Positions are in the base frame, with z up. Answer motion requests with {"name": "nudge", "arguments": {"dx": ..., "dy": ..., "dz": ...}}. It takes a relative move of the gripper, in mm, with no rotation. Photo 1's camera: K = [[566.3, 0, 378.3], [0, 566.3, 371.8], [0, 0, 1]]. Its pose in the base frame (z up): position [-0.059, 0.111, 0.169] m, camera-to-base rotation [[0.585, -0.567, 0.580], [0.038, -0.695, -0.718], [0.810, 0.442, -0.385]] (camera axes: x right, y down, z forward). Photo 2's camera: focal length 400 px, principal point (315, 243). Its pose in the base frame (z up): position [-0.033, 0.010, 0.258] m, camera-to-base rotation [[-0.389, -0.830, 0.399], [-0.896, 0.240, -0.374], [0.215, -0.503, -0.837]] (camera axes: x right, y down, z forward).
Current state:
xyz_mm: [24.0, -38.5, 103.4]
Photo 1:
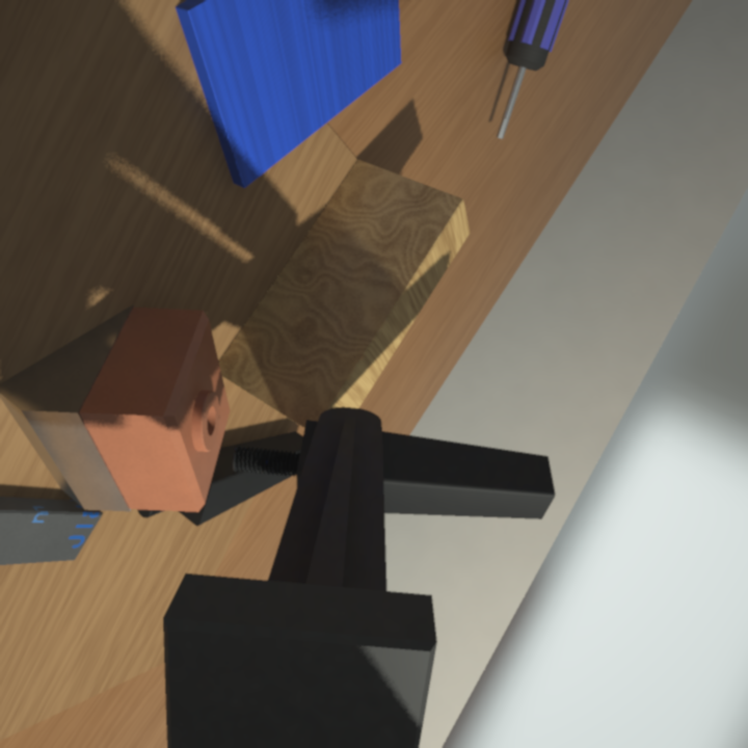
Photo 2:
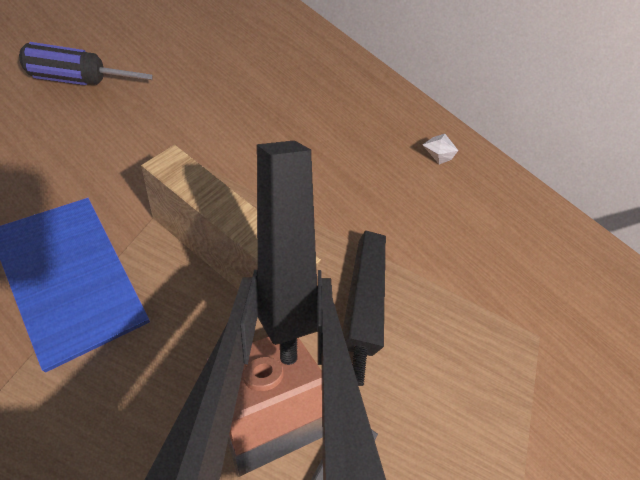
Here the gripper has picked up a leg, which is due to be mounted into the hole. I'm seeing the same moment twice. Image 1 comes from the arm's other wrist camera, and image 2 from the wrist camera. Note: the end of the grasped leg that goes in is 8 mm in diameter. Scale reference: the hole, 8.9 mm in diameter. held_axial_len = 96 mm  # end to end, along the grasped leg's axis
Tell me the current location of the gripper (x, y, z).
[24.0, -38.5, 103.4]
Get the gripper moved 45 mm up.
{"name": "nudge", "arguments": {"dx": 0.0, "dy": 0.0, "dz": 45.0}}
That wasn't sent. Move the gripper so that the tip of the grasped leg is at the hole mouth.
{"name": "nudge", "arguments": {"dx": 0.7, "dy": 11.0, "dz": -8.6}}
